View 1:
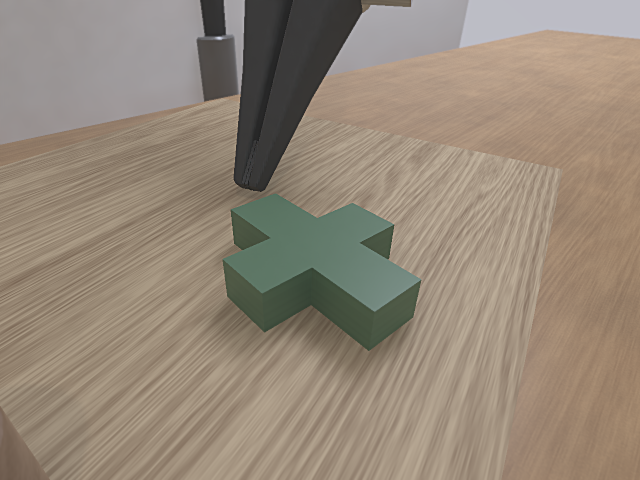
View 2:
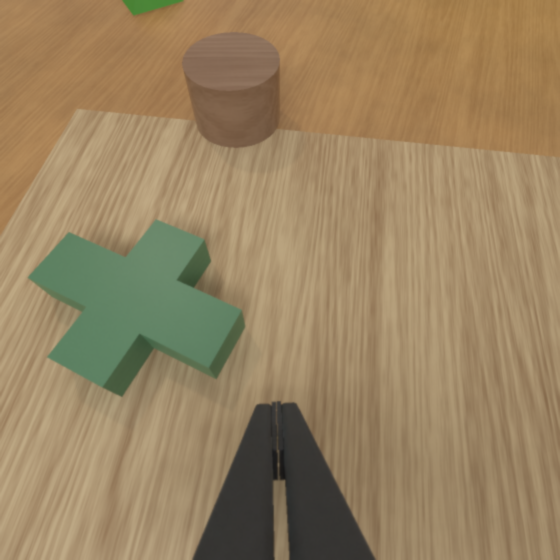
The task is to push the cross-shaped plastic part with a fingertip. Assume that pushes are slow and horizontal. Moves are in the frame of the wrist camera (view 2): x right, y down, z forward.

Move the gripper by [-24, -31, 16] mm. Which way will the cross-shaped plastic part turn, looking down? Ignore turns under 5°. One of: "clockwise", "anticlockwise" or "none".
anticlockwise

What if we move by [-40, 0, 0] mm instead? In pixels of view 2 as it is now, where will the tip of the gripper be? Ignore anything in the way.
[166, 414]

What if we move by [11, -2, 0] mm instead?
[306, 409]

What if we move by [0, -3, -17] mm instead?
[276, 423]
